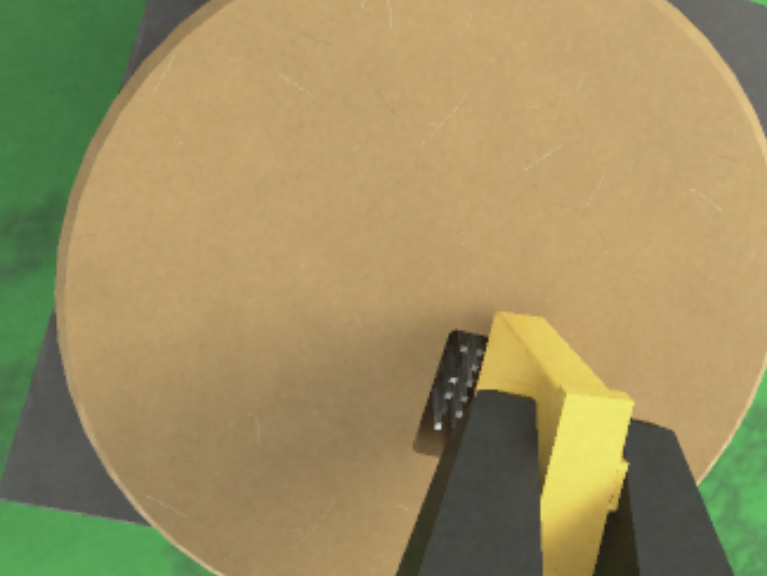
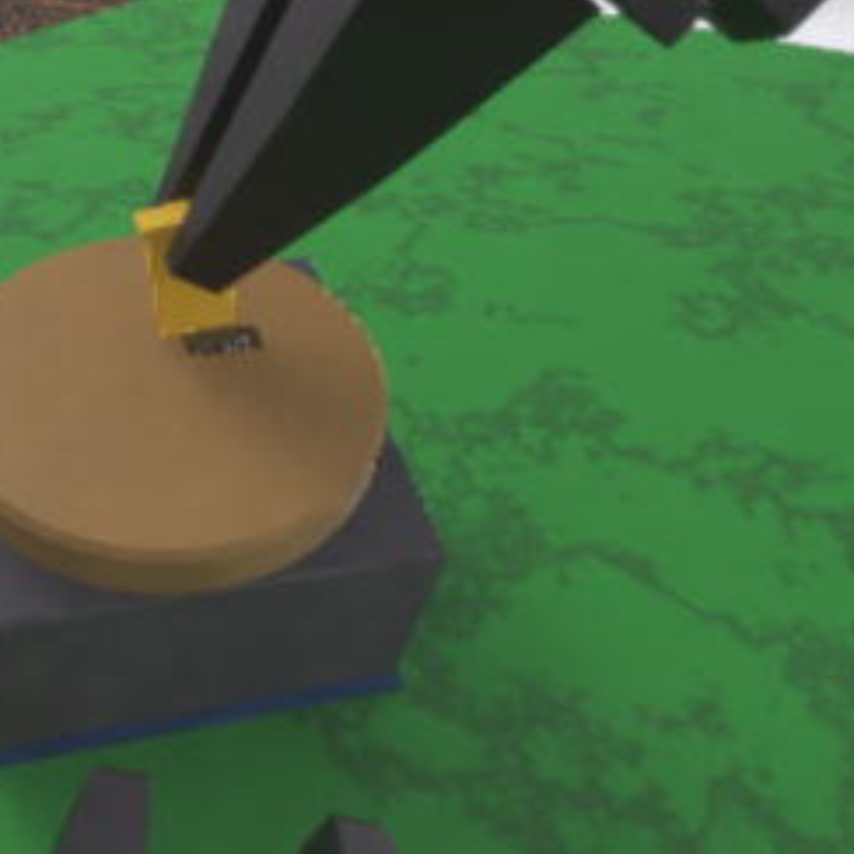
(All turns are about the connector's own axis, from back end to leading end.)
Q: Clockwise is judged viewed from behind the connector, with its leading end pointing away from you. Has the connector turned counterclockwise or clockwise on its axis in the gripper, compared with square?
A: counterclockwise
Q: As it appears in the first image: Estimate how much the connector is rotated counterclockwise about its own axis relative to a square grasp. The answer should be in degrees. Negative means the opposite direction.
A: 2
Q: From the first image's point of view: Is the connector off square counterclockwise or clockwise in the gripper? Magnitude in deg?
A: 2 degrees counterclockwise
